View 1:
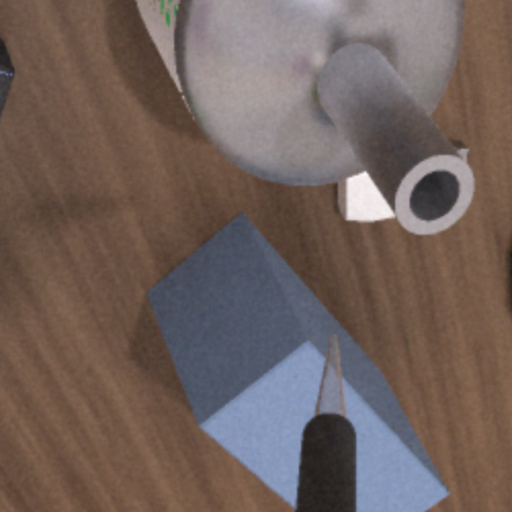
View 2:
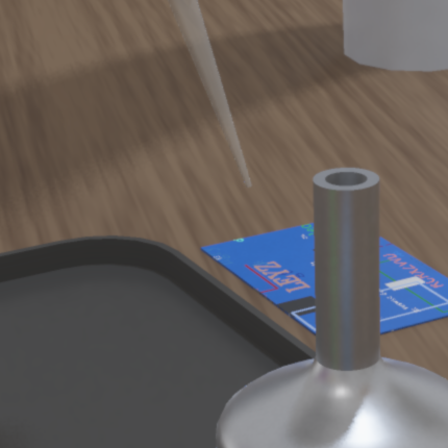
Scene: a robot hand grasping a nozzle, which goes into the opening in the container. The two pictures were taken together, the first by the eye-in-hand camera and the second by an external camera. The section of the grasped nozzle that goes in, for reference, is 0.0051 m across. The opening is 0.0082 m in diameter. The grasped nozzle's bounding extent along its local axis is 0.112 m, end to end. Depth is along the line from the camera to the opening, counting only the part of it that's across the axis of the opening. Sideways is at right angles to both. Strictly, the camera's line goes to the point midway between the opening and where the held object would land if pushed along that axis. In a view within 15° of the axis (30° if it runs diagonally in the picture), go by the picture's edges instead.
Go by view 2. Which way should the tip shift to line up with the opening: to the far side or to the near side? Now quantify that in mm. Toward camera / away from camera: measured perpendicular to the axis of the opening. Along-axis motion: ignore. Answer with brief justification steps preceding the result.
View 2: tip at (249, 187), opening at (346, 178)
View 1: tip at (333, 336), opening at (434, 195)
Let g be the gap along the axis, d the offset away from view 2's camera, and s the offset to the right in view 2
s ≈ -18.1 mm
In view 2 it looks -1.3 mm out along the axis: 0.94 g + 0.34 d + 0.01 s = -1.3
In view 1 it looks 6.7 mm out along the axis: 0.62 g - 0.65 d + 0.44 s = 6.7
Solving: g = 5.2 mm, d = -17.6 mm
Answer: 17.6 mm to the far side

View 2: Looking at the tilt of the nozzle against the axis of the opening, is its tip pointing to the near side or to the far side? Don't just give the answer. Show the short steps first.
If it were straight, the nozzle would be seen about 70° from end-on
It's seen about 89° from end-on
Its back end leans 89 - 70 = 19° to the far side, so its tip points to the near side
Answer: Near side
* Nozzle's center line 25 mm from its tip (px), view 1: (330, 399)
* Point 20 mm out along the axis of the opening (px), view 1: (486, 268)
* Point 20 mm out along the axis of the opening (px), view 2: (345, 79)
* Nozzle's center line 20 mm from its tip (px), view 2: (212, 82)
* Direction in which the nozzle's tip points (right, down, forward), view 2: [0.33, 0.94, 0.04]
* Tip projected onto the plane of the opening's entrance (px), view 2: (250, 213)
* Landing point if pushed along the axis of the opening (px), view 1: (323, 317)
